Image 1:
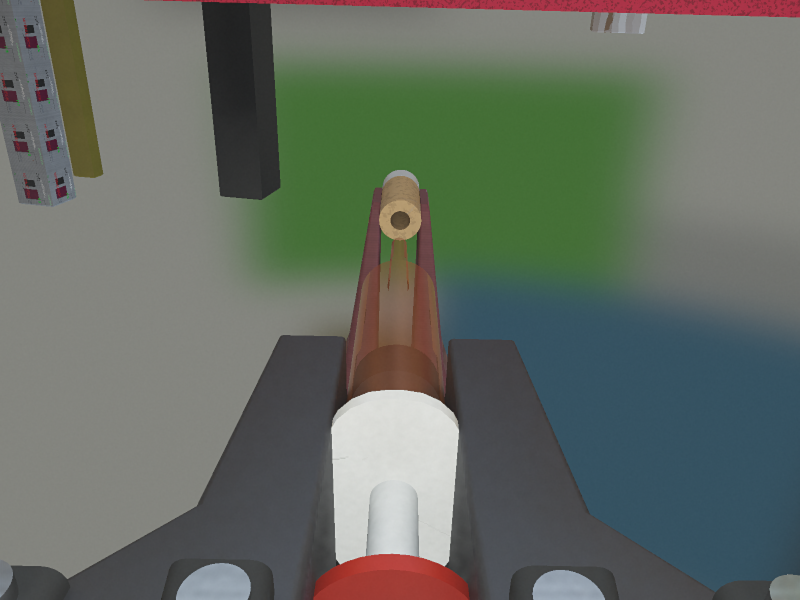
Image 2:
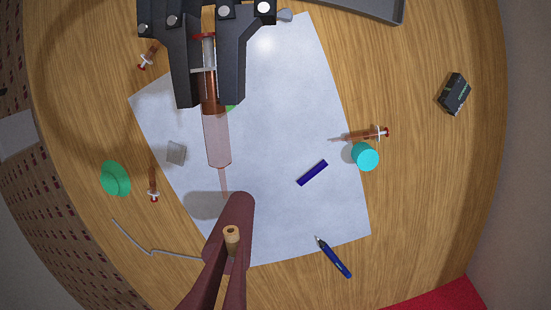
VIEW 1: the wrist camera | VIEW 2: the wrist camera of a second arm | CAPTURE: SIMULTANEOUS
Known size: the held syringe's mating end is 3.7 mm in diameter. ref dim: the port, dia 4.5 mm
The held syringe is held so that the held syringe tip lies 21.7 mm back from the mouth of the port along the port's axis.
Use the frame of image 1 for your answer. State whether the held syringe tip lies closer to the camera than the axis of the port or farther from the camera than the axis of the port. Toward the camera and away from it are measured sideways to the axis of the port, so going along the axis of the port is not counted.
closer
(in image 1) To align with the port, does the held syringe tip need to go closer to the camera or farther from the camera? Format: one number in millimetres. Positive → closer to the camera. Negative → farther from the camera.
-2.8
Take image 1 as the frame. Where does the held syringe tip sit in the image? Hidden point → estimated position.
(399, 244)
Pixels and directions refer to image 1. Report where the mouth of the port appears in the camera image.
(400, 220)
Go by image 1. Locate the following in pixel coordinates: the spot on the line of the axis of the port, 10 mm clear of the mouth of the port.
(399, 236)
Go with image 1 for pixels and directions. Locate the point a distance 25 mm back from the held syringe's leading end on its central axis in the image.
(397, 302)
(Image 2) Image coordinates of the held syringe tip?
(225, 197)
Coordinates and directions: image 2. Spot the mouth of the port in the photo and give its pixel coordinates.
(230, 230)
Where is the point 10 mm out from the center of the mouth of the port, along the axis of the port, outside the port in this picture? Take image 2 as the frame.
(228, 217)
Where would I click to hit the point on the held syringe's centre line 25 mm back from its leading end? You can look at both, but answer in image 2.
(219, 156)
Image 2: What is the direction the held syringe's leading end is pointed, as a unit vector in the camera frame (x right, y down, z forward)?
[0.03, 0.92, 0.40]
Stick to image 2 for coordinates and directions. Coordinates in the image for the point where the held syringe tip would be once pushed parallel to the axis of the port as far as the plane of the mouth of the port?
(231, 227)
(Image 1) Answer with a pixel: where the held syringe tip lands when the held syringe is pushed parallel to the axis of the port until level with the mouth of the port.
(399, 208)
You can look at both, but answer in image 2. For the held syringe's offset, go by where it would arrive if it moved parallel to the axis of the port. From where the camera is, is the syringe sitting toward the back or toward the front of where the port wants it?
back
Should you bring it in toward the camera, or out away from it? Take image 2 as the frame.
In toward the camera
